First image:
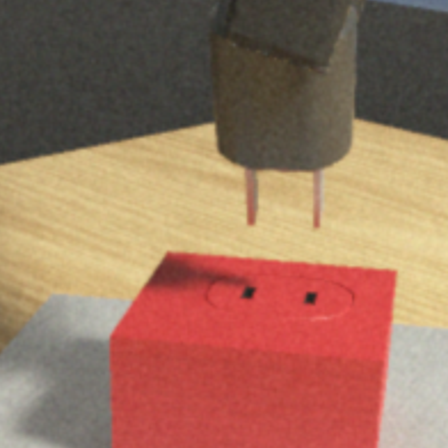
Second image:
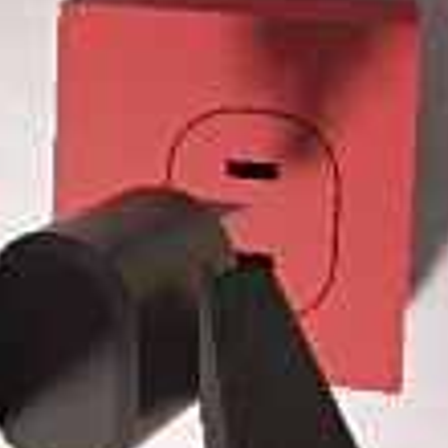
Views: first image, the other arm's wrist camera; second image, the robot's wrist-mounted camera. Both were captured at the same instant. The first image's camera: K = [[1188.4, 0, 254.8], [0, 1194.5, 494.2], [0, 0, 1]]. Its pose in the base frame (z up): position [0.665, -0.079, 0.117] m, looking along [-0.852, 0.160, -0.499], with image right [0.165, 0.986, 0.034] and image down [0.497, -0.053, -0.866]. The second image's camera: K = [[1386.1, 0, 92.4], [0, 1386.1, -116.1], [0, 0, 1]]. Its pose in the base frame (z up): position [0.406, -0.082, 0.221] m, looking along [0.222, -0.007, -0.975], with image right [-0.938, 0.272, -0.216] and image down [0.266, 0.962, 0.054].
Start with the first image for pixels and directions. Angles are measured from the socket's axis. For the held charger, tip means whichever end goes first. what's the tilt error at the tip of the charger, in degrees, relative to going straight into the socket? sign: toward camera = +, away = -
-18°
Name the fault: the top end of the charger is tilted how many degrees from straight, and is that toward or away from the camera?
18 degrees toward the camera
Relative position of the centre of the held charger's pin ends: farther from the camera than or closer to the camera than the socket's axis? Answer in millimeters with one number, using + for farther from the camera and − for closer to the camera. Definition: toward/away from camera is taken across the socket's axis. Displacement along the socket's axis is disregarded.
-1.5
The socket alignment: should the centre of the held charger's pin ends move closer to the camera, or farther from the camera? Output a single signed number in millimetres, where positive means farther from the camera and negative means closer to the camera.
1.5
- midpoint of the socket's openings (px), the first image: x=279, y=295
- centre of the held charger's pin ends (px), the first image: x=285, y=219
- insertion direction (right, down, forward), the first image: [-0.03, 0.87, 0.50]
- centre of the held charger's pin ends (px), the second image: x=225, y=255
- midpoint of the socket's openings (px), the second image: x=250, y=215
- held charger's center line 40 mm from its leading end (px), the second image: x=59, y=353
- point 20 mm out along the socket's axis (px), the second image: x=233, y=261
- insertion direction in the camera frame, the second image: [0.22, -0.05, 0.97]
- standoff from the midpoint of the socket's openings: 16.2 mm
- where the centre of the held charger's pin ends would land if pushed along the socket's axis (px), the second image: x=239, y=219
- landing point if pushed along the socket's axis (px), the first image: x=281, y=298
